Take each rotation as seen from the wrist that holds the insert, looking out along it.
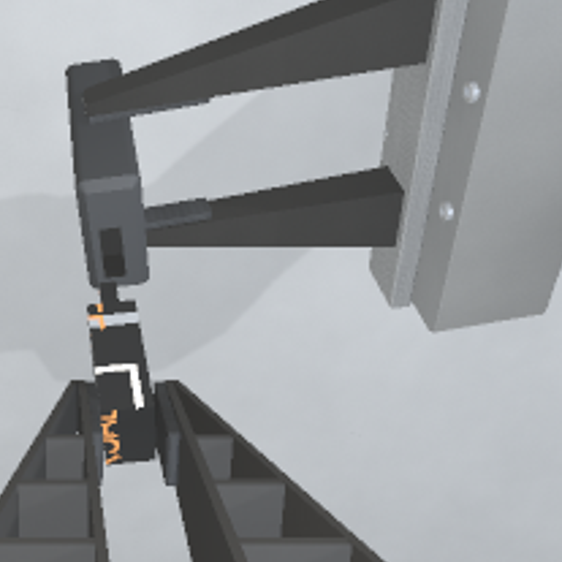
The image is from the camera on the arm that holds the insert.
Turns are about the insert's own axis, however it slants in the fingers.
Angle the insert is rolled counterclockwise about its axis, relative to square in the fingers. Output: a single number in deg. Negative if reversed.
6
